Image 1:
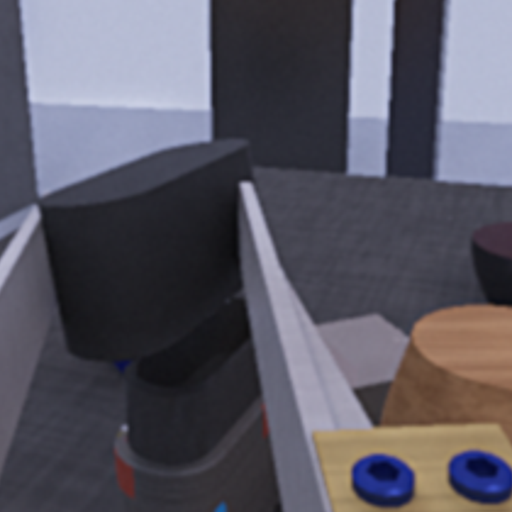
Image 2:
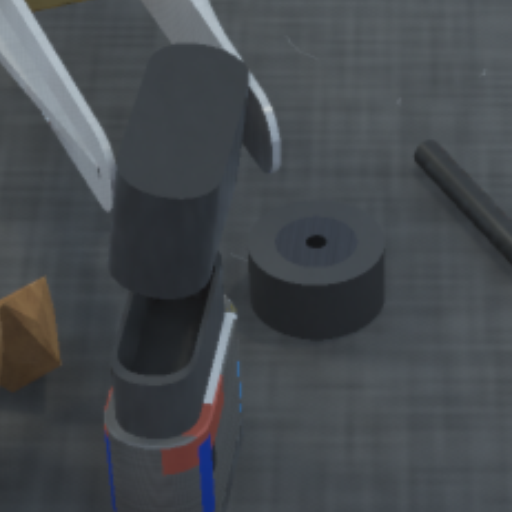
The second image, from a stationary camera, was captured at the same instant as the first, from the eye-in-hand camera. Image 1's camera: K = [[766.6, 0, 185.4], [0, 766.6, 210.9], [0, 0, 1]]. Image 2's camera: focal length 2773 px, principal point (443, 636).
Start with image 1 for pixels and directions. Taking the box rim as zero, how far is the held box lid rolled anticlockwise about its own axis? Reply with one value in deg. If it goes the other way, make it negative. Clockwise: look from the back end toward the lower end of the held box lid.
-1
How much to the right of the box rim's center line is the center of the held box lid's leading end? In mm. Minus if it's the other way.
-7.2
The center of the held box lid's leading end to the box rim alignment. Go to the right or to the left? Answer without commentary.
right
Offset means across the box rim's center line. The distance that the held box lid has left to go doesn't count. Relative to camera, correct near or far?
Far
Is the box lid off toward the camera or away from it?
toward
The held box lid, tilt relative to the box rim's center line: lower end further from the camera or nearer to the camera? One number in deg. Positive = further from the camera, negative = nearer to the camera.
-4
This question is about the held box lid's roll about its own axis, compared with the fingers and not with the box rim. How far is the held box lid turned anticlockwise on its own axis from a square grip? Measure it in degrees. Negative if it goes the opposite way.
-31
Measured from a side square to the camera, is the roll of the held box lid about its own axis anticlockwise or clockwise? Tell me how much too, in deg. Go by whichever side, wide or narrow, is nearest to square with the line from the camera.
35° clockwise
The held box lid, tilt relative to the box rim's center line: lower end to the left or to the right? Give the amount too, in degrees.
7° right
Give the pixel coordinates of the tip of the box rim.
(208, 337)
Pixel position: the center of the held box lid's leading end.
(175, 302)
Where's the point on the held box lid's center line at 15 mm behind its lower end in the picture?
(164, 234)
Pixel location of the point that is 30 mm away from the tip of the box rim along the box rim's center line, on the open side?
(206, 215)
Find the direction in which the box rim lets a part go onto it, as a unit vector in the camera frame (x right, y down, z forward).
[0.03, 0.95, 0.30]
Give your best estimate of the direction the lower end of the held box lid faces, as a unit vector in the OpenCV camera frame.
[0.15, 0.96, 0.22]
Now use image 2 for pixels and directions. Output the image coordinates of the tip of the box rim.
(167, 309)
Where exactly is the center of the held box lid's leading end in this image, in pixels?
(173, 219)
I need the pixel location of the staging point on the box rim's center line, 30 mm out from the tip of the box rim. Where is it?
(159, 206)
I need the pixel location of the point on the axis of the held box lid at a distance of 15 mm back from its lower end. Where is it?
(179, 168)
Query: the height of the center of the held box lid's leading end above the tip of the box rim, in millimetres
15.1
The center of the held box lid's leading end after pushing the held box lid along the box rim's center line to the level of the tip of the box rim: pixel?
(177, 270)
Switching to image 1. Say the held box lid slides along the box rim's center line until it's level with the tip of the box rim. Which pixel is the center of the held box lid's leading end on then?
(177, 365)
